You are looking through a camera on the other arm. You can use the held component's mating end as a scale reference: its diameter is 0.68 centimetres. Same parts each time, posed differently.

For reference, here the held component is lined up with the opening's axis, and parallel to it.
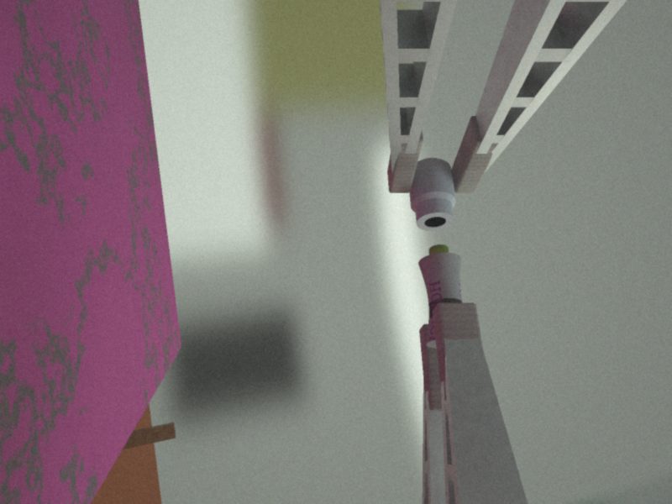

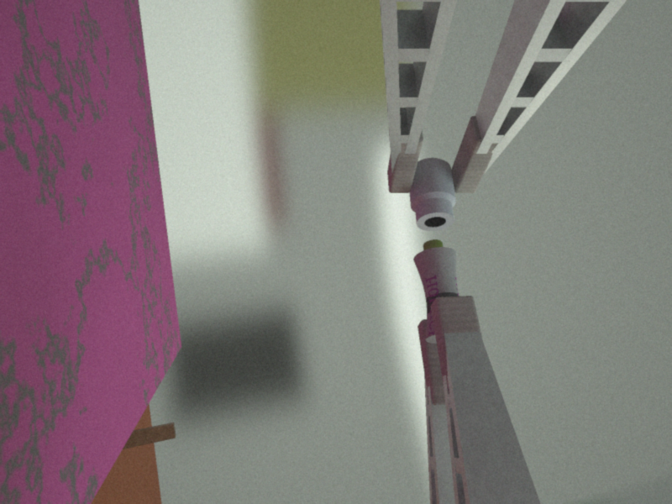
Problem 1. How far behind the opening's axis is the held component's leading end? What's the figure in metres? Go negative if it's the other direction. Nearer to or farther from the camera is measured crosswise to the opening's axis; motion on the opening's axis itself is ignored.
-0.0009
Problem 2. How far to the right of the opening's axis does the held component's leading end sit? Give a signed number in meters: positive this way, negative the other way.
-0.0018
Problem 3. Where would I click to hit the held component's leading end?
(432, 243)
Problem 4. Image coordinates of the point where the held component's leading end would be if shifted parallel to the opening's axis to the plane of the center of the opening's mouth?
(430, 221)

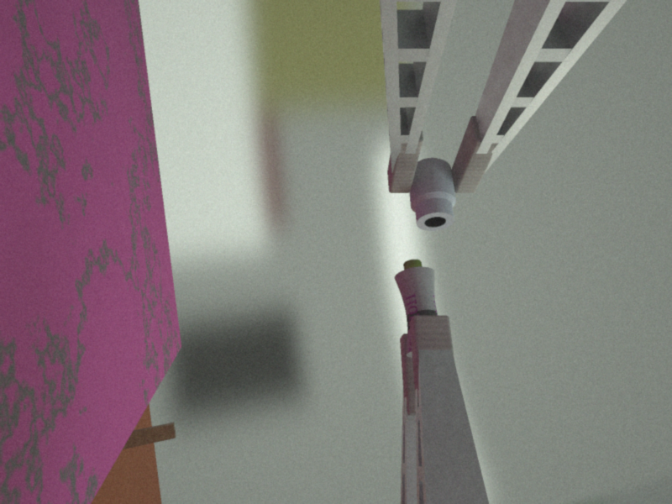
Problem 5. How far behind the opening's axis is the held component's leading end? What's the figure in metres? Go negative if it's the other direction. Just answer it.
0.0084
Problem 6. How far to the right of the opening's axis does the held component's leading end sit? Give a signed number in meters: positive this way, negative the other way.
-0.0098
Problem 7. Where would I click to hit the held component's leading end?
(412, 262)
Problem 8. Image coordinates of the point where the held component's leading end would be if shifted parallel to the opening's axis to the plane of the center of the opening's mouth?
(409, 235)

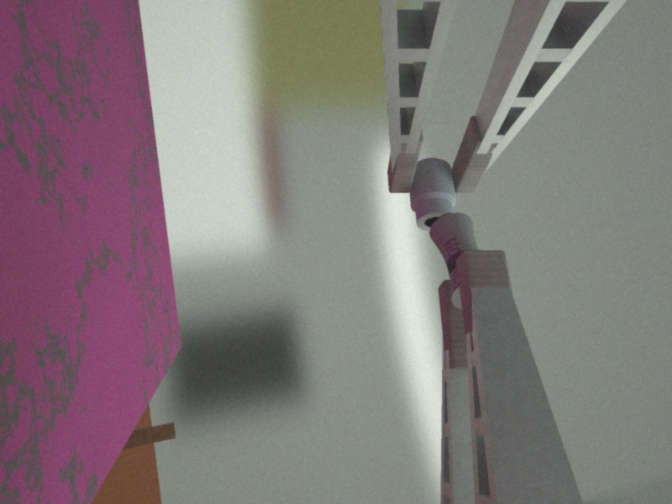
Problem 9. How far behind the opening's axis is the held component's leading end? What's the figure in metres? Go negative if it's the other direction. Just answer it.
-0.0044
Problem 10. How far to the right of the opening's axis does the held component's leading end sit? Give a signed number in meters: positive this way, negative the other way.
0.0042
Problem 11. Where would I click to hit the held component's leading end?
(447, 219)
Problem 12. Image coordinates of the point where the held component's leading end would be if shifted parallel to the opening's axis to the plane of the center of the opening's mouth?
(446, 214)

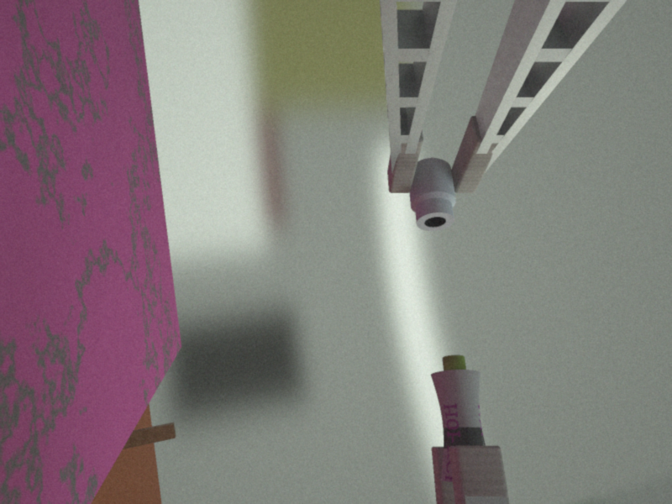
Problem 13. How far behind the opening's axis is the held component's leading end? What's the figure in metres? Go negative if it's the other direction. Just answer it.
-0.0001
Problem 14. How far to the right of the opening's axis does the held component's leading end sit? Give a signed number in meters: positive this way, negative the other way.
0.0005
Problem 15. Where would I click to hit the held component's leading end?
(453, 357)
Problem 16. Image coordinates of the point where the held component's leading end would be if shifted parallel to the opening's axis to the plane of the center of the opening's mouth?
(436, 221)

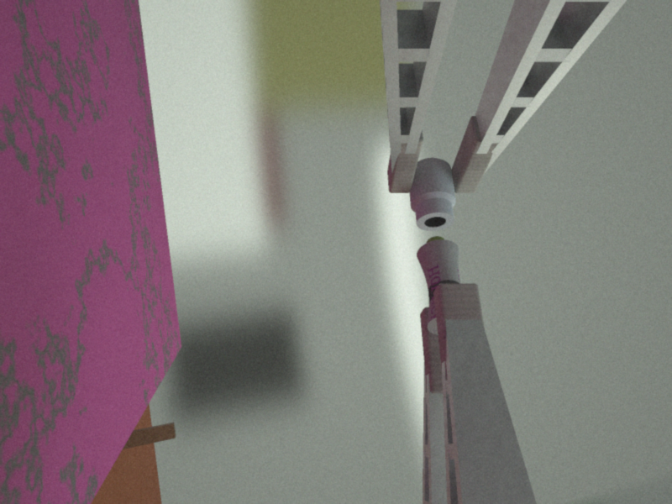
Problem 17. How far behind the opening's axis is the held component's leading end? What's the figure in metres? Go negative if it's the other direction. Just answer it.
0.0027
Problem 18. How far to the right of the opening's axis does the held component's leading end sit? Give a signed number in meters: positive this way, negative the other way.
-0.0007
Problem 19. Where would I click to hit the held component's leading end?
(435, 241)
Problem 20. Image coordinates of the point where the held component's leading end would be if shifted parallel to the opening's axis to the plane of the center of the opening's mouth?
(433, 225)

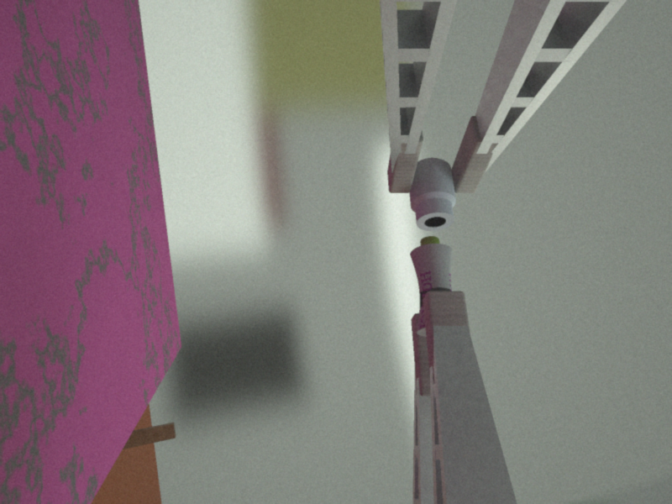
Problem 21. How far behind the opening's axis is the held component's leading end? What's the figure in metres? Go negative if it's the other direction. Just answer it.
0.0016
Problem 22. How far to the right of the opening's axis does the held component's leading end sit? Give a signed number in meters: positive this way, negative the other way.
-0.0027
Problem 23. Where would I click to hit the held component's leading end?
(429, 240)
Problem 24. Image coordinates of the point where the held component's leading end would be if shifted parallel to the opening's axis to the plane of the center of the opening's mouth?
(427, 225)
